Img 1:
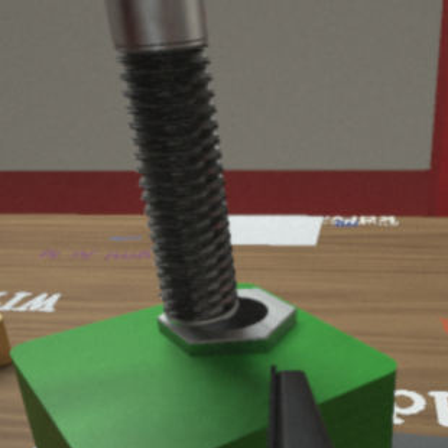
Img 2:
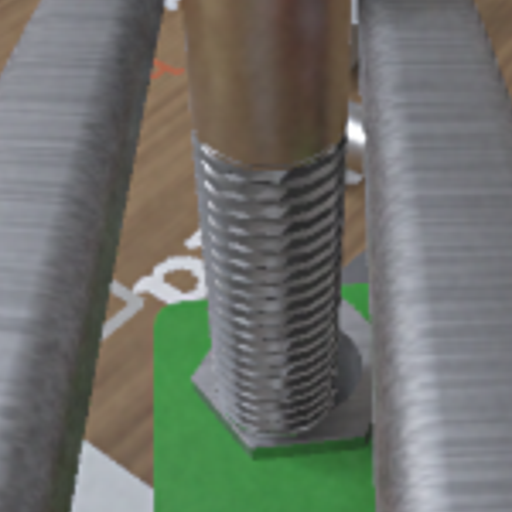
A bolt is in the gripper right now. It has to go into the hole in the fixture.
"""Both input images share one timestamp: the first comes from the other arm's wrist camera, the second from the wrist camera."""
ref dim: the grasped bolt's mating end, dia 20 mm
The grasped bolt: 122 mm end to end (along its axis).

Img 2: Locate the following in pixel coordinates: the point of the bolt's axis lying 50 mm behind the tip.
(271, 182)
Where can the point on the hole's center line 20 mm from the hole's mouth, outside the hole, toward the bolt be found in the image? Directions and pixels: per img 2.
(292, 289)
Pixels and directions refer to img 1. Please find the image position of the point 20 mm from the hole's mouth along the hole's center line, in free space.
(221, 237)
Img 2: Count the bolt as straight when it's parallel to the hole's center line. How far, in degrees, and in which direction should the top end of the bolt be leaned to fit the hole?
2.4° to the left
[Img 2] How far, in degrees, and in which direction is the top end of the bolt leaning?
2.4° to the right
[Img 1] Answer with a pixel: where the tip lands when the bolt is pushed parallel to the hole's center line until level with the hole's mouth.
(202, 312)
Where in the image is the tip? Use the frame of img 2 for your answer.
(276, 389)
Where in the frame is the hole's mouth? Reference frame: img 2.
(298, 366)
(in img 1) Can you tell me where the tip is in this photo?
(202, 309)
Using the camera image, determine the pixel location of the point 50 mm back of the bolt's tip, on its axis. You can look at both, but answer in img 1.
(170, 105)
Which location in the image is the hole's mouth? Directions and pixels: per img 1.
(227, 312)
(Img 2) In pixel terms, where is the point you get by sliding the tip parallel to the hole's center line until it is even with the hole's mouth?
(277, 392)
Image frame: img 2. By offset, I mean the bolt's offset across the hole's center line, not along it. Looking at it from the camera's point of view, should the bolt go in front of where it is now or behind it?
behind
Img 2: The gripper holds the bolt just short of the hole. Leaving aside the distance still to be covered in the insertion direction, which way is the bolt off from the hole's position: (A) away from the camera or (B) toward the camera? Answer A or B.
B
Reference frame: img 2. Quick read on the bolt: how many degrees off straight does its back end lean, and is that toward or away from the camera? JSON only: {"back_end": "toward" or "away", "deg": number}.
{"back_end": "toward", "deg": 3.8}
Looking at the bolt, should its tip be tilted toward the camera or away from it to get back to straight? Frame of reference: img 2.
toward
